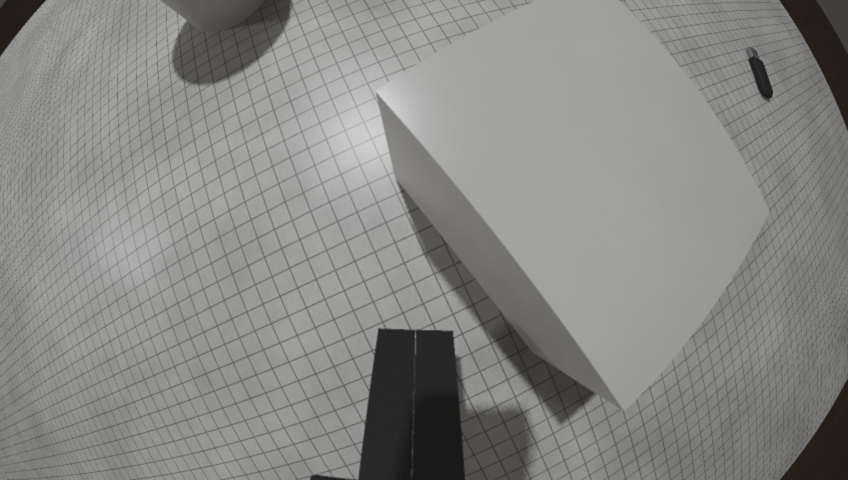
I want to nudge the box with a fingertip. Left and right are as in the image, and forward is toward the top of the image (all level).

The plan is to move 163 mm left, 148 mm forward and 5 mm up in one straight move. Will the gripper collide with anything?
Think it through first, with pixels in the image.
Path of the gripper's tip: [415, 348] to [131, 45]
Height above the table: 31 mm to 36 mm
Nothing is in the way.
Answer: No
